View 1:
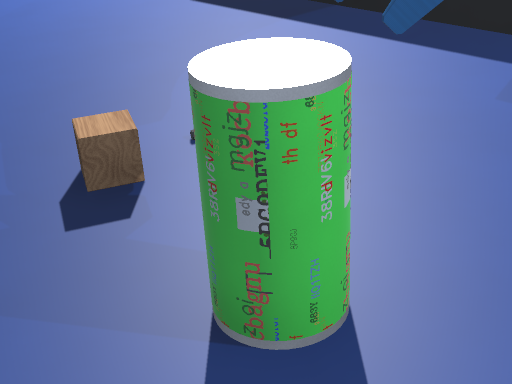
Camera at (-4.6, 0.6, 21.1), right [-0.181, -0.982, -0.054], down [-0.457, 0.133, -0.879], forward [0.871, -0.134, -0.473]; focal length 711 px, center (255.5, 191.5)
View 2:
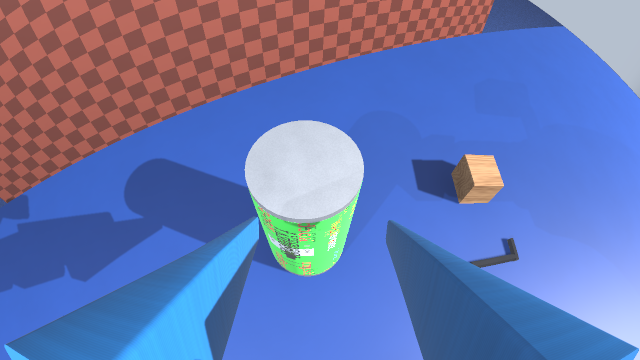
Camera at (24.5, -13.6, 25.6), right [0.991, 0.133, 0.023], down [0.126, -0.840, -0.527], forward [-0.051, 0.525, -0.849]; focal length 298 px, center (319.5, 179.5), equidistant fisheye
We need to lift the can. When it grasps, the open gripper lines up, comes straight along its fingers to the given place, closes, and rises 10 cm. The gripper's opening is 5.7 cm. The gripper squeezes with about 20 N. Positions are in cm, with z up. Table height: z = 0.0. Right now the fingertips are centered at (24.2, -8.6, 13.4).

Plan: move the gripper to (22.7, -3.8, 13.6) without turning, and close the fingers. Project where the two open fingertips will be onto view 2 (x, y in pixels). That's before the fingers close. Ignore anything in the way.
(252, 137) and (360, 140)

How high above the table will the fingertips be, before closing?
13.6 cm

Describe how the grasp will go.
The fingers miss it, and close on air.
